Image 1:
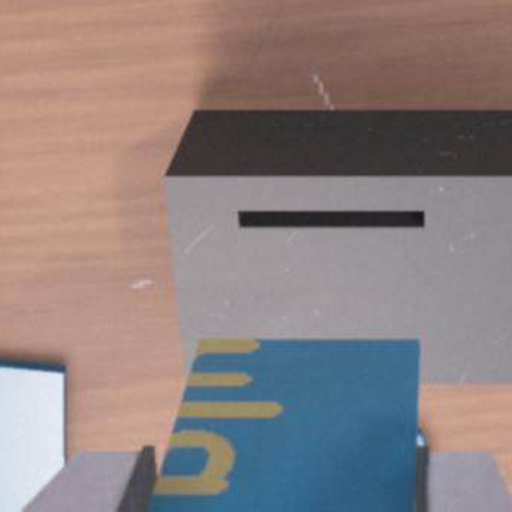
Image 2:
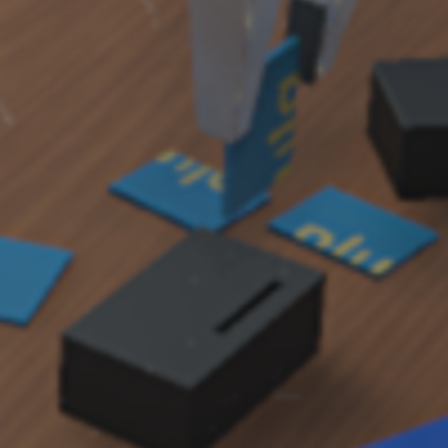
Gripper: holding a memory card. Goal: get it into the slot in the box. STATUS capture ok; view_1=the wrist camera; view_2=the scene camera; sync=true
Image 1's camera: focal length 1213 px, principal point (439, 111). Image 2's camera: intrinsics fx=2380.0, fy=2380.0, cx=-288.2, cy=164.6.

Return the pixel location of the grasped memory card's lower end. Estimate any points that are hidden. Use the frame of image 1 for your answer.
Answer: (310, 345)
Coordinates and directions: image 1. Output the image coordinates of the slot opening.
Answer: (331, 219)
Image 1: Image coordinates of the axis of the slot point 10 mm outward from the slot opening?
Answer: (324, 259)
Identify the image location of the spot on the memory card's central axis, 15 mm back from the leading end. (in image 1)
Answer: (295, 435)
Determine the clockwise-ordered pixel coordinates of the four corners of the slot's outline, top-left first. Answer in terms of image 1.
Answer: (237, 211), (424, 211), (424, 227), (238, 227)
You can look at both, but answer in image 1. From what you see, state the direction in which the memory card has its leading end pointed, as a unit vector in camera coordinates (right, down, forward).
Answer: [0.00, -0.41, 0.91]
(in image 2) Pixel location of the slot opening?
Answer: (249, 306)
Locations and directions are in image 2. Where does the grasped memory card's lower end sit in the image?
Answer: (256, 194)
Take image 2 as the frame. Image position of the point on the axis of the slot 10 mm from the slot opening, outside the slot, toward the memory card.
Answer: (251, 267)
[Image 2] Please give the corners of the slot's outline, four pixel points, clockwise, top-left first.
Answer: (212, 330), (274, 279), (284, 283), (223, 334)
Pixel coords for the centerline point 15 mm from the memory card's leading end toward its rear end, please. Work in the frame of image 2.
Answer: (260, 132)
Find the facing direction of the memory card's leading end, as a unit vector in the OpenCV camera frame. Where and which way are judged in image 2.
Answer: [0.06, 0.86, 0.51]
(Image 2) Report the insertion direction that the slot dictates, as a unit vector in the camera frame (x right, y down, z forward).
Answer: [0.06, 0.86, 0.51]
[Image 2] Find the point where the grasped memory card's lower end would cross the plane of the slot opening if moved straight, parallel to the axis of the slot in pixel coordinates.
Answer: (249, 306)
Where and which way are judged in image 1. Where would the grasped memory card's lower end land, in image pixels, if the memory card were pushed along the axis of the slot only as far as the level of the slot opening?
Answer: (331, 219)
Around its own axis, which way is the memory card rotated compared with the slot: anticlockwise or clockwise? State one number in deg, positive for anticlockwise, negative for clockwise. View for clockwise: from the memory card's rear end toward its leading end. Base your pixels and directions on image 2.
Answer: 0
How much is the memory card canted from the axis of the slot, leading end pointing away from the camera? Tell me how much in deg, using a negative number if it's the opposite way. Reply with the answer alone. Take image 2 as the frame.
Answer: 0
